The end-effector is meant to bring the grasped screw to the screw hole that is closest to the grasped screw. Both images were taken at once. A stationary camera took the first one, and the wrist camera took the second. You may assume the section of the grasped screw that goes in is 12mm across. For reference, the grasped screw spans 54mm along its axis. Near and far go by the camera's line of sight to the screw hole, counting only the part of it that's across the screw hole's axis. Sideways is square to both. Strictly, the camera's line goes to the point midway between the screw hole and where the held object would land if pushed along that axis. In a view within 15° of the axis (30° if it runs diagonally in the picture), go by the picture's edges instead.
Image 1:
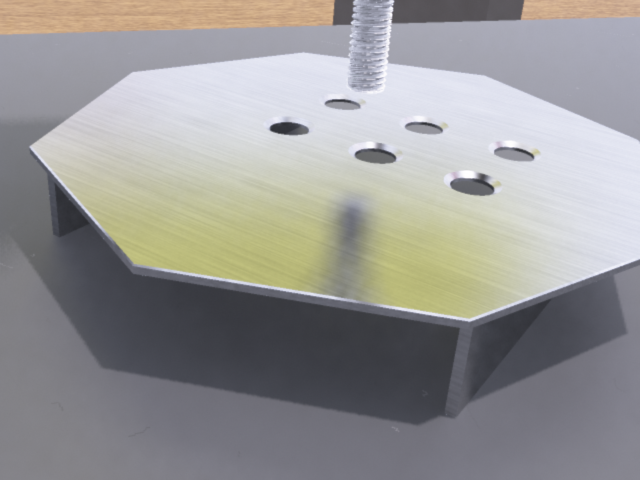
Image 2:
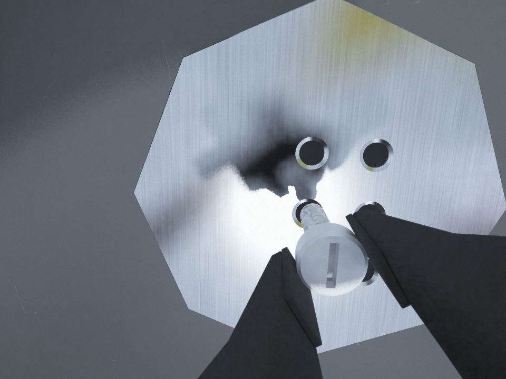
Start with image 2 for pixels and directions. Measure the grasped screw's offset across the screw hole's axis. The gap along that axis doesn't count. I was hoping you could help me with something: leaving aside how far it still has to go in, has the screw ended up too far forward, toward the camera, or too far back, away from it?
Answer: forward
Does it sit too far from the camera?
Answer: No.
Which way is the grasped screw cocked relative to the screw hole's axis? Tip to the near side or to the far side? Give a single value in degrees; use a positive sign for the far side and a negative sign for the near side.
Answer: 0
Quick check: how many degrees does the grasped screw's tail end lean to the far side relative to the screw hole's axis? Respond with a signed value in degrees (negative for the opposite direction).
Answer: 0
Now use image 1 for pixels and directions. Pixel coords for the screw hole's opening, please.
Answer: (375,152)
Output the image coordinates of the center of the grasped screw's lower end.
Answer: (365,87)
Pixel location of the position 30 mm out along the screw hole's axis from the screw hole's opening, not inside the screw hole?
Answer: (386,58)
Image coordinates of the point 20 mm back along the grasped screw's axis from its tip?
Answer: (371,22)
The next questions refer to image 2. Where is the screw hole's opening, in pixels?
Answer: (307,213)
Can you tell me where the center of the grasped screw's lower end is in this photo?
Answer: (312,214)
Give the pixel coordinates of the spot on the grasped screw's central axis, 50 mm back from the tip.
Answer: (330,260)
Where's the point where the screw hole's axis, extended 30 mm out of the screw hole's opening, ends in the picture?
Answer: (315,233)
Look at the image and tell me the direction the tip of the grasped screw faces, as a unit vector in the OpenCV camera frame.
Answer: [0.06, -0.23, 0.97]
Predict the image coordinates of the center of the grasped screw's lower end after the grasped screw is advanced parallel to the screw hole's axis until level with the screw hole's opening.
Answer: (307,203)
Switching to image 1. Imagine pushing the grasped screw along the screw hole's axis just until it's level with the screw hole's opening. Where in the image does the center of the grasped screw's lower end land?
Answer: (359,148)
